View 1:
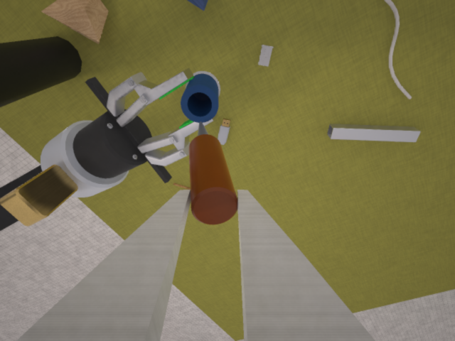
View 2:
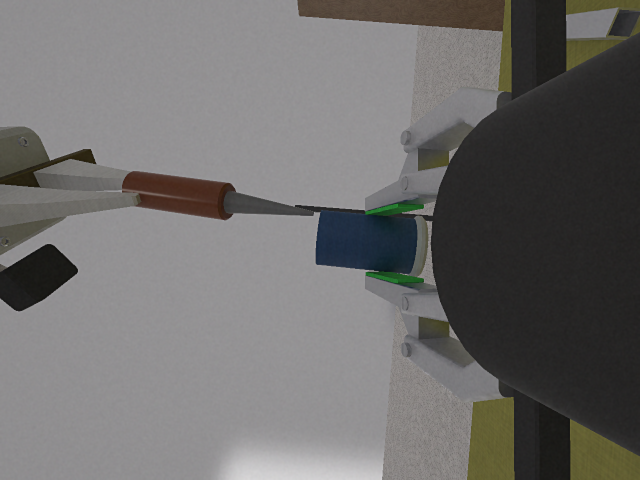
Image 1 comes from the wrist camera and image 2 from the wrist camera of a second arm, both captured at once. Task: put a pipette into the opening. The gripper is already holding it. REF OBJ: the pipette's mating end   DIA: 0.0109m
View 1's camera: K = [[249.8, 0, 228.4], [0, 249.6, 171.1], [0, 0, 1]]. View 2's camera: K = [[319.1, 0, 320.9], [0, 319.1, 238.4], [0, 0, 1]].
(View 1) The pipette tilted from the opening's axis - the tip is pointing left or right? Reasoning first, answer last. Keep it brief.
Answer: Tip at (200, 123)
50 mm back along its center line: (206, 155)
If it were straight, that would be at (195, 156)
The difference has a component of 10.7 px right
At about 1.92 px/mm, that's 10.7 / 1.92 = 5.6 mm
Its back end leans asin(5.6 / 50) = 6° that way, so its tip points left
Final answer: Left
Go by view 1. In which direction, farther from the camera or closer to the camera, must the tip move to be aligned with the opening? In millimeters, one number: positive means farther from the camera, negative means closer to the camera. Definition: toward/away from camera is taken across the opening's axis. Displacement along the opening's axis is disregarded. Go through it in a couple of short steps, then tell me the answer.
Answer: View 1: tip at (200, 123), opening at (199, 104)
View 2: tip at (313, 213), opening at (319, 237)
Let g be the gap along the axis, d the offset away from view 1's camera, and s the offset to the right in view 1
s ≈ 3.0 mm
In view 1 it looks 11.8 mm out along the axis: 0.29 g + 0.96 d - 0.03 s = 11.8
In view 2 it looks 3.7 mm out along the axis: 1.0 g + 0.06 d - 0.06 s = 3.7
Solving: g = 3.2 mm, d = 11.4 mm
Final answer: -11.4
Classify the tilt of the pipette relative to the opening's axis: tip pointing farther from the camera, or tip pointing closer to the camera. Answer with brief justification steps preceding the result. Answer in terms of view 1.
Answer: Tip at (200, 123)
50 mm back along its center line: (206, 155)
If it were straight, that would be at (195, 156)
The difference has a component of 2.6 px closer to the camera
At about 1.69 px/mm, that's 2.6 / 1.69 = 1.5 mm
Its back end leans asin(1.5 / 50) = 2° that way, so its tip points farther from the camera
Final answer: Farther
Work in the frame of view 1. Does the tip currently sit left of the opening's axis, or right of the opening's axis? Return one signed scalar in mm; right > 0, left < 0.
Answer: 3.0
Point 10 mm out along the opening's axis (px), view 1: (198, 109)
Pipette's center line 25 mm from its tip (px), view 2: (261, 206)
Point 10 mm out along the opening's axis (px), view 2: (298, 235)
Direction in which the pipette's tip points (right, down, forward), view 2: [0.97, 0.15, -0.18]
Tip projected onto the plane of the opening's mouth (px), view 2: (320, 214)
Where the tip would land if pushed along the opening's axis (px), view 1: (201, 121)
